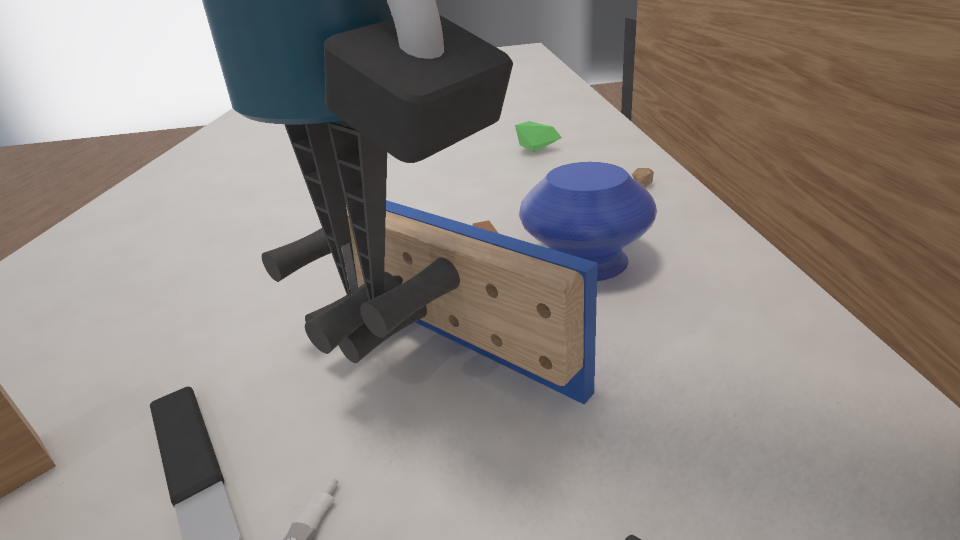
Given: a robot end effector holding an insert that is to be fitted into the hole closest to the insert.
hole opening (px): (407, 258)
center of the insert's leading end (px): (400, 278)
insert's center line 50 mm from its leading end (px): (328, 330)
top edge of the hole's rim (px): (403, 252)
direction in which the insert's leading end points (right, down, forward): [0.59, -0.49, 0.64]
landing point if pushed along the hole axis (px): (412, 271)
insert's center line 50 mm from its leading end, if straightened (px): (322, 324)
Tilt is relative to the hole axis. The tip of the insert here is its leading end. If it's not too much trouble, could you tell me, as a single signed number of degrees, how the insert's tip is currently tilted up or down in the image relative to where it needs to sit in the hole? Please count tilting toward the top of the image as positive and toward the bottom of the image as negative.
+4°
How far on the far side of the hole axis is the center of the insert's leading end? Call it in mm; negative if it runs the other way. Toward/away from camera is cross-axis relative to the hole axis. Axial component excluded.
2.9
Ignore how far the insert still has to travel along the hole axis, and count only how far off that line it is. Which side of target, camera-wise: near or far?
Far.
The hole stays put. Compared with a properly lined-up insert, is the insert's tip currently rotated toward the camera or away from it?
The tip is rotated 2° away from the camera.
